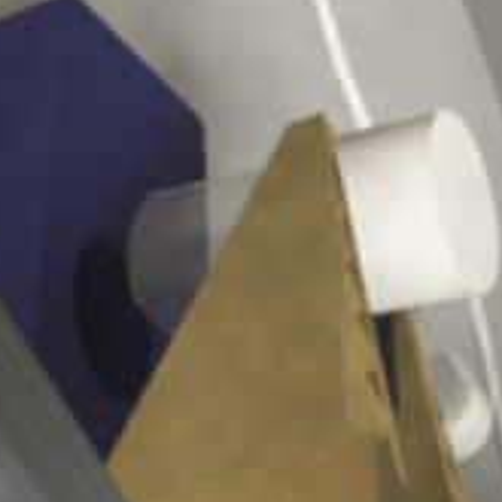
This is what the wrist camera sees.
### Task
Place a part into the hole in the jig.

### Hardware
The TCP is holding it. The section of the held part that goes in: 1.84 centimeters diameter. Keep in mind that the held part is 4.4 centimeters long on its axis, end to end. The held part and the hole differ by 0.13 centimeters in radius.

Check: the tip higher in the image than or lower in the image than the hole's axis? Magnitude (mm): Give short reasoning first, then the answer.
Tip at (162, 262), hole at (123, 315)
Gap along the axis ≈ 8.6 mm
Pushed straight in, it lands at (107, 281)
Its miss has a component of 37.0 px up in the image
Scale that way ≈ 7.63 px/mm
Offset = 37.0 / 7.63 = 4.8 mm
=> Higher, 4.8 mm
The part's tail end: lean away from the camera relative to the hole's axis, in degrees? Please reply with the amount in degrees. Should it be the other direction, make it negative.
-6
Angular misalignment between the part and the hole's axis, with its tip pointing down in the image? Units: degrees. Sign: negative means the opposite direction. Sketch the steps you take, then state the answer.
Tip at (162, 262)
30 mm back along its center line: (360, 221)
If it were straight, that would be at (362, 193)
The difference has a component of 25.3 px down in the image
At about 8.1 px/mm, that's 25.3 / 8.1 = 3.1 mm
Its tail end leans asin(3.1 / 30) = 6° that way, so its tip points up in the image
=> -6
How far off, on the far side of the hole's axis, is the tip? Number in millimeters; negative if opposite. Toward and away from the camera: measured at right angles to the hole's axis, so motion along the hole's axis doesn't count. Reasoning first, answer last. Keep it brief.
Tip at (162, 262), hole at (123, 315)
Gap along the axis ≈ 8.6 mm
Pushed straight in, it lands at (107, 281)
Its miss has a component of 7.4 px closer to the camera
Scale that way ≈ 3.67 px/mm
Offset = 7.4 / 3.67 = 2.0 mm
=> -2.0
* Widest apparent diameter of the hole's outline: 160 px
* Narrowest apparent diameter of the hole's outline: 76 px
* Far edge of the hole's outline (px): (157, 302)
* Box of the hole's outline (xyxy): [81, 238, 162, 396]
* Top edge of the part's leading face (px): (152, 200)
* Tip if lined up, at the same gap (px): (178, 296)
